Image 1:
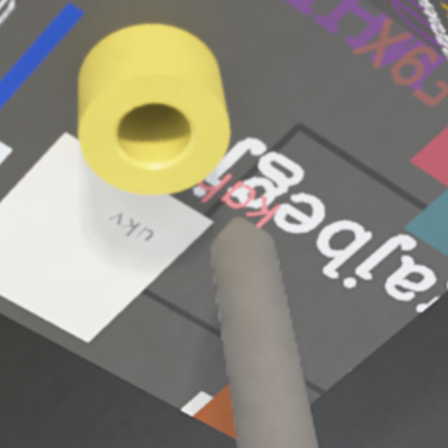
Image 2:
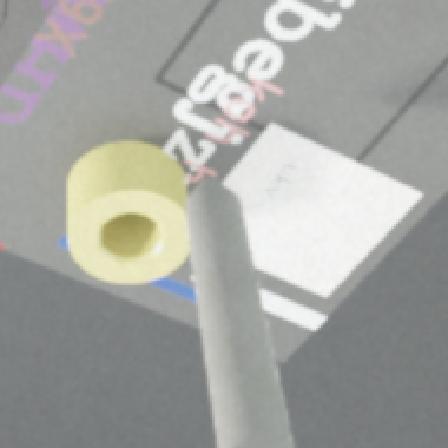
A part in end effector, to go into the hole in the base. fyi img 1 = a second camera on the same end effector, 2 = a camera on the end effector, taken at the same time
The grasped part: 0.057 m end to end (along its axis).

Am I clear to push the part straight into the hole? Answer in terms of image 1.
No. Shift the part 7.8 mm left and 12.2 mm towards the camera. Then push it straight in.
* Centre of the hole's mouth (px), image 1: (154, 136)
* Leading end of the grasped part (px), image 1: (238, 224)
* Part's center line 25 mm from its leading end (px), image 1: (269, 404)
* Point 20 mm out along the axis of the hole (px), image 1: (166, 265)
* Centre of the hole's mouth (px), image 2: (130, 238)
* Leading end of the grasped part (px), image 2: (209, 184)
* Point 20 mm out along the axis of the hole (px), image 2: (140, 361)
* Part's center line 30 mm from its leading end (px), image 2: (244, 383)
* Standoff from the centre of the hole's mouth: 2.0 mm
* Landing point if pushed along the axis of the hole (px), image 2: (207, 173)
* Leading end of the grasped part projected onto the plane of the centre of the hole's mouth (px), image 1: (236, 212)
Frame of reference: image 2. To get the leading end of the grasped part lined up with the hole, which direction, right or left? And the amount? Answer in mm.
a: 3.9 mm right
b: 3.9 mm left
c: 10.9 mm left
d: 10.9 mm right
c
